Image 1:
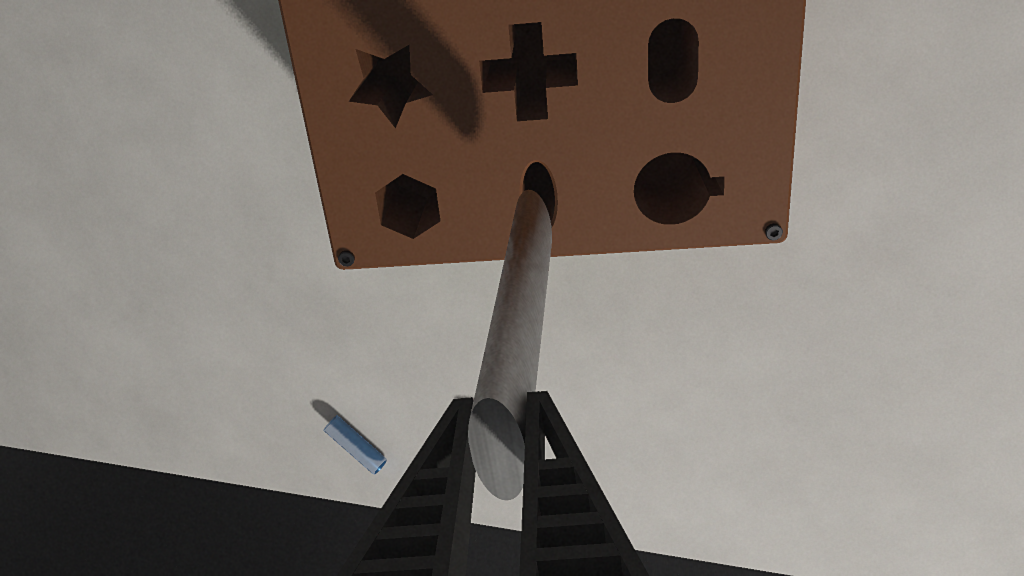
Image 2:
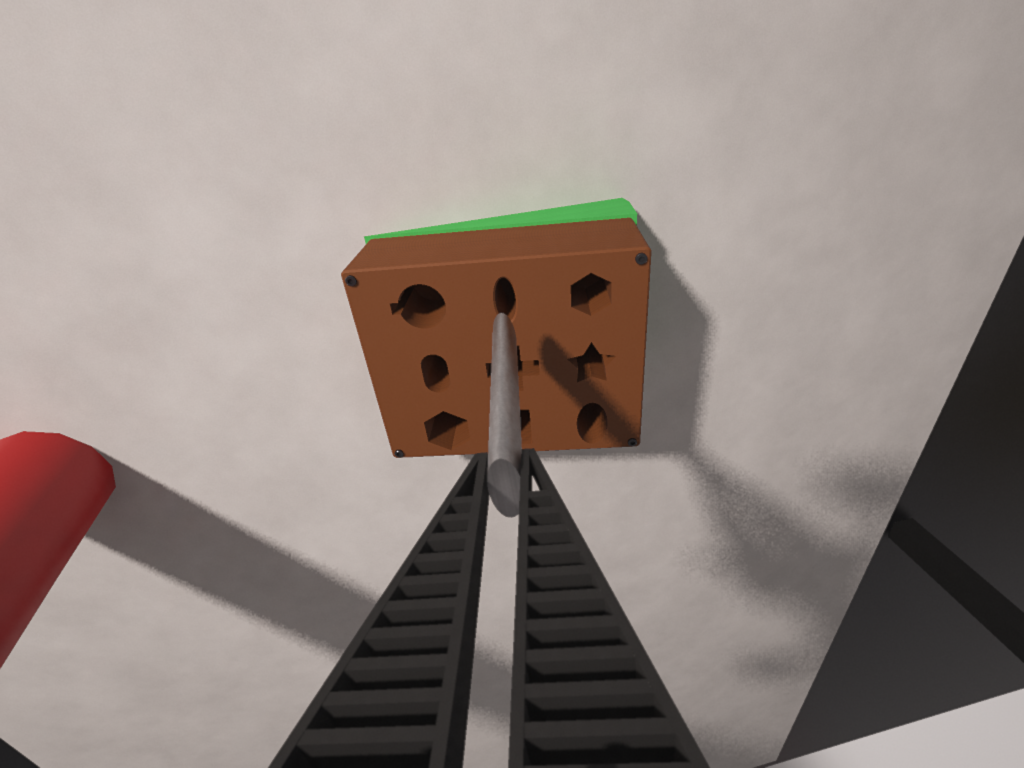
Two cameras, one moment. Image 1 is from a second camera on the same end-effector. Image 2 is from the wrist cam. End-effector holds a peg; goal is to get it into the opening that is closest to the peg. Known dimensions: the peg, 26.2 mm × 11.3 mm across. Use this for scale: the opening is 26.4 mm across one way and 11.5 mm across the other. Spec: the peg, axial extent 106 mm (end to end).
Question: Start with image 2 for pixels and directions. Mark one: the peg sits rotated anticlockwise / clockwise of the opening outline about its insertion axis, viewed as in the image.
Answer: anticlockwise

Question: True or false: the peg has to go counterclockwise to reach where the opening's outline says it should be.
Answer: False.

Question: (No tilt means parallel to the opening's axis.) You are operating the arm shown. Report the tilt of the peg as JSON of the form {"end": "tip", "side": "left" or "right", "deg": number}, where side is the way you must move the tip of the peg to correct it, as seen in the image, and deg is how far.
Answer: {"end": "tip", "side": "right", "deg": 3}

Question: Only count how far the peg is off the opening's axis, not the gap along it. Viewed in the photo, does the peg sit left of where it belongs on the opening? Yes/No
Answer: No

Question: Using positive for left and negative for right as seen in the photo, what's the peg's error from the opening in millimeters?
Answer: -1.6 mm

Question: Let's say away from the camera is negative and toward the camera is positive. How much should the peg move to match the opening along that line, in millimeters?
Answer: +3.8 mm

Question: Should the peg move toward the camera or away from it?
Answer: toward

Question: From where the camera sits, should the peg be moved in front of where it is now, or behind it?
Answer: in front
